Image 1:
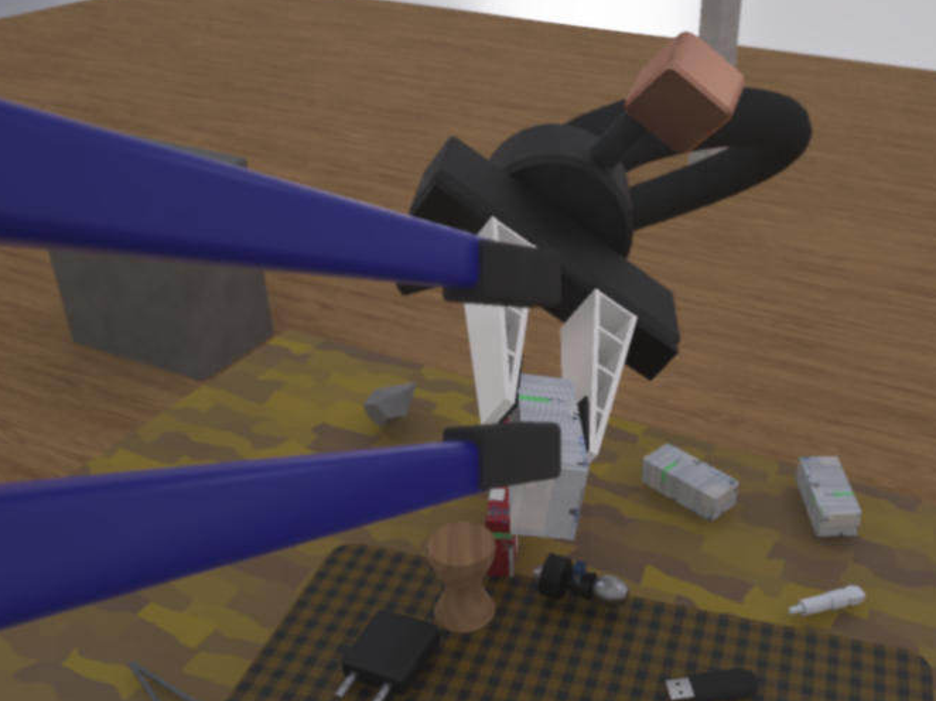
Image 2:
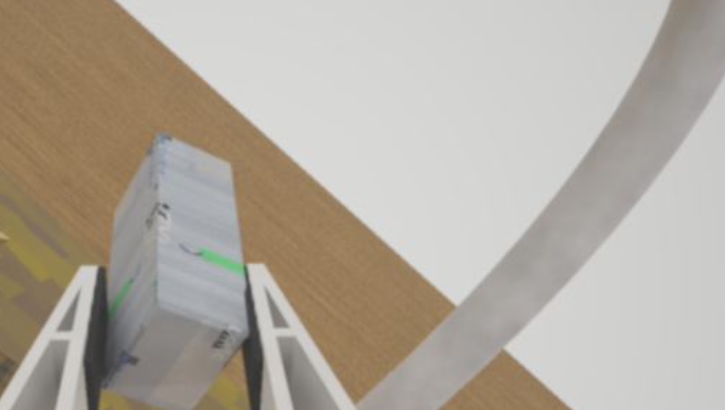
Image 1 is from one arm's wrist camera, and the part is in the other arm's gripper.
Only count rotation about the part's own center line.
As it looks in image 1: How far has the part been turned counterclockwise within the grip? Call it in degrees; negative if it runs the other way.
27
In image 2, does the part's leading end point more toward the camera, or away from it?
away
